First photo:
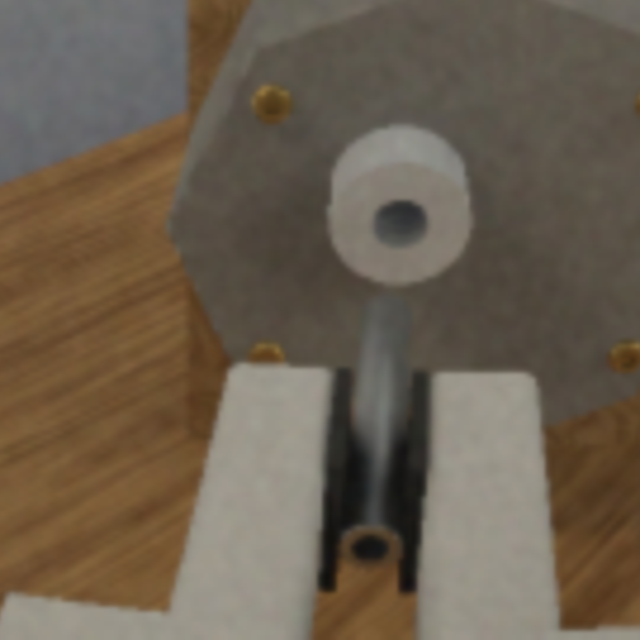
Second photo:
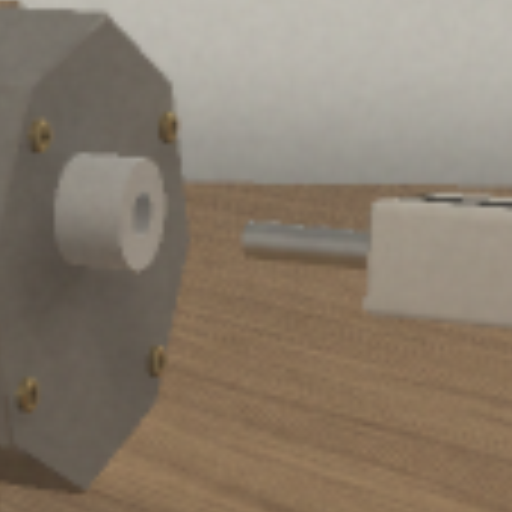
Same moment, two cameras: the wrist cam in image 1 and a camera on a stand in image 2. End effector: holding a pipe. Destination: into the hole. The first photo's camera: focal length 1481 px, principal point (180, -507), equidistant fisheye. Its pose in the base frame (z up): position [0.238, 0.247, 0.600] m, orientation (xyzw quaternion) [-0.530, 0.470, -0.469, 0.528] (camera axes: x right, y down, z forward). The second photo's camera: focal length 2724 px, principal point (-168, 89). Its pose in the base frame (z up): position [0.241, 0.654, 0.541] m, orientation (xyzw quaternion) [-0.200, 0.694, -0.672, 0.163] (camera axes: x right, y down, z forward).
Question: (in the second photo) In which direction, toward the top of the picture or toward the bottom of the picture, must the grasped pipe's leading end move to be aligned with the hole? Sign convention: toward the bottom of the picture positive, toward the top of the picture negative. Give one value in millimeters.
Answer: -2.6
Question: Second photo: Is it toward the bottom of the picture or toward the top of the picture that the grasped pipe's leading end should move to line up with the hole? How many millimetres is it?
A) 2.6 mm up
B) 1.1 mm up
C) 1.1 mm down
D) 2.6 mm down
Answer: A
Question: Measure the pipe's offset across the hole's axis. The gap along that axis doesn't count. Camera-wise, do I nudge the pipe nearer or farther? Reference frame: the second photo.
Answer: farther
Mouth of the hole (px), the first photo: (400, 224)
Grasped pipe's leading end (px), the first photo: (386, 314)
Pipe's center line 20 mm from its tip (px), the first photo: (380, 405)
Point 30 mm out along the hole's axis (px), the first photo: (404, 343)
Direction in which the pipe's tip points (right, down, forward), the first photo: [0.16, 0.00, 0.99]
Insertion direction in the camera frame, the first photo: [0.12, 0.00, 0.99]
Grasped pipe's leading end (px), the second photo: (249, 239)
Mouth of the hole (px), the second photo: (142, 214)
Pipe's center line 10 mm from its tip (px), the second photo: (308, 245)
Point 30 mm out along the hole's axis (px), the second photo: (316, 229)
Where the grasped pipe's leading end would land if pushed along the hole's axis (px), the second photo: (137, 229)
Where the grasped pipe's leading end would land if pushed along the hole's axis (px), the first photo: (385, 239)
